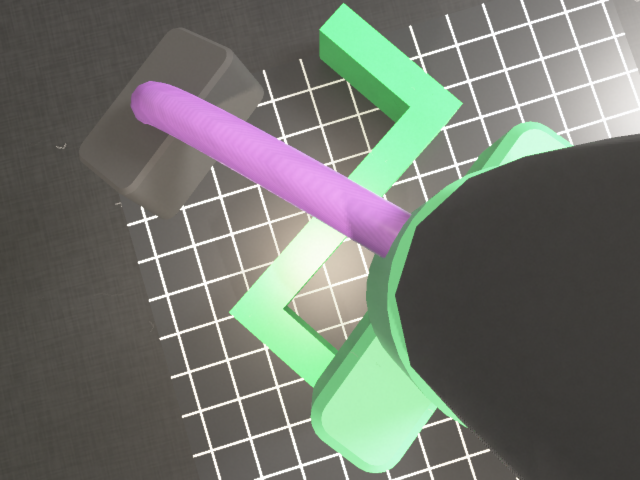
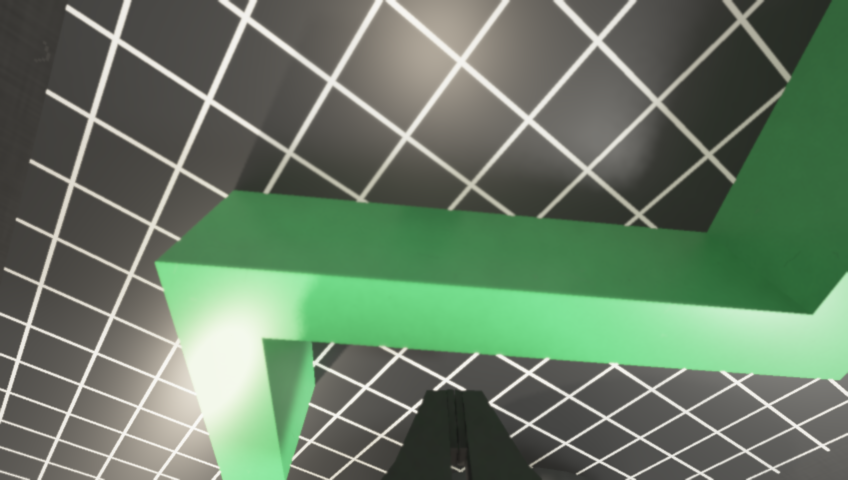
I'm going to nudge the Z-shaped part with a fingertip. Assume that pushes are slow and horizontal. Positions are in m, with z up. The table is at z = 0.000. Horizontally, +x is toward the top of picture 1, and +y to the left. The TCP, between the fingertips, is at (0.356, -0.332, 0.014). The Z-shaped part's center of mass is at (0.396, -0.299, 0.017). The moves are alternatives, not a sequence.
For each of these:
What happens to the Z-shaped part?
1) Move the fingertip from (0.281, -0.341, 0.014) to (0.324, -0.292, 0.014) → It slides, and turns clockwise by about 10° (seen from above).
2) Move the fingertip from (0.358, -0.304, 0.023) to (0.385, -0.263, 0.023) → It slides, and turns clockwise by about 20° (seen from above).
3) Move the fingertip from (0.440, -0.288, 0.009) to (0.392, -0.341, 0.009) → It slides, and turns clockwise by about 25° (seen from above).
